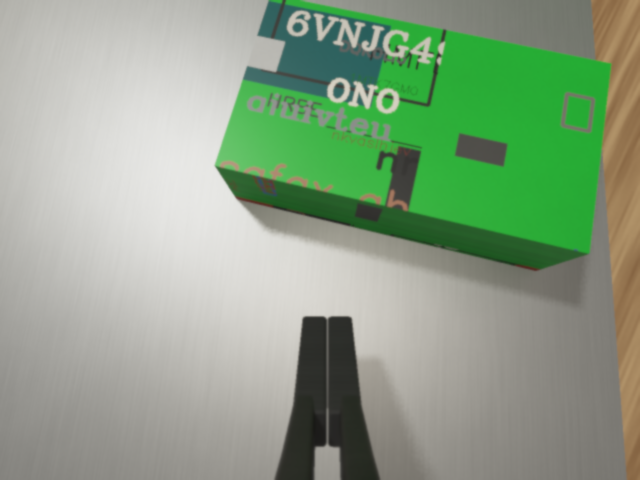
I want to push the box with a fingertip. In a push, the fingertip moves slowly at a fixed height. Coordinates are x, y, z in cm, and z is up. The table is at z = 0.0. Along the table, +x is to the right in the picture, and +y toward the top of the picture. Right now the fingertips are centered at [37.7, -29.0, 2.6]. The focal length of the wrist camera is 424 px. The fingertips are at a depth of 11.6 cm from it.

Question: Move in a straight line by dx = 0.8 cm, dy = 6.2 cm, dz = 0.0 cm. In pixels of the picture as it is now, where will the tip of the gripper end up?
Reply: [352, 122]

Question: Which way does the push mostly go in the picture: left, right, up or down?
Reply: up

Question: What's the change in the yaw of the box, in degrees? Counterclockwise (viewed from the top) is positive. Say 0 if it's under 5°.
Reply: -20

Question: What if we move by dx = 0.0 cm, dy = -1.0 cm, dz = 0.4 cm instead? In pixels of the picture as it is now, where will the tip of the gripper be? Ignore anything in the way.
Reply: [327, 370]

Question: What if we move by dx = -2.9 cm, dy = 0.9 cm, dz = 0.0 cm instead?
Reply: [222, 298]
